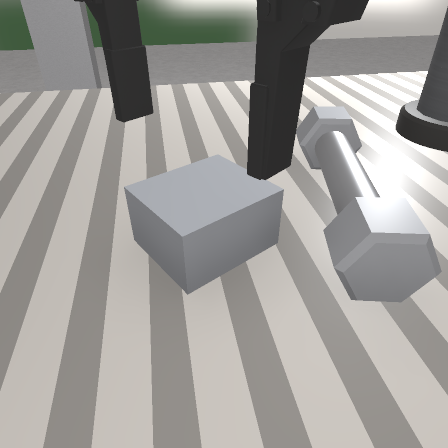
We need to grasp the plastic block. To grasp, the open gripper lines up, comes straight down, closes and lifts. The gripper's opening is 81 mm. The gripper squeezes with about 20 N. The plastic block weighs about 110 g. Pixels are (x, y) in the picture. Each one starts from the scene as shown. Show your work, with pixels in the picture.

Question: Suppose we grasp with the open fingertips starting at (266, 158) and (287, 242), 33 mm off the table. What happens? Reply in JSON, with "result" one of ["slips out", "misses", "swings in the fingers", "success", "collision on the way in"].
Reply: Way in: clear.
The fingers overlap it by 2 mm from their tips.
They meet a corner or a slope.
That's too steep for friction to hold.
Answer: {"result": "slips out"}

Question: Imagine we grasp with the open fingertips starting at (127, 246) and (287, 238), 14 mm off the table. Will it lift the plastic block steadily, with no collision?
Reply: Way in: clear.
The fingers overlap it by 21 mm from their tips.
They meet a corner or a slope.
That's too steep for friction to hold.
Answer: No

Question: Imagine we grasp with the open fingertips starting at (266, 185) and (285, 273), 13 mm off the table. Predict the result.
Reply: Way in: clear.
The fingers overlap it by 23 mm from their tips.
They meet a corner or a slope.
That's too steep for friction to hold.
Answer: It slips out as the fingers close.
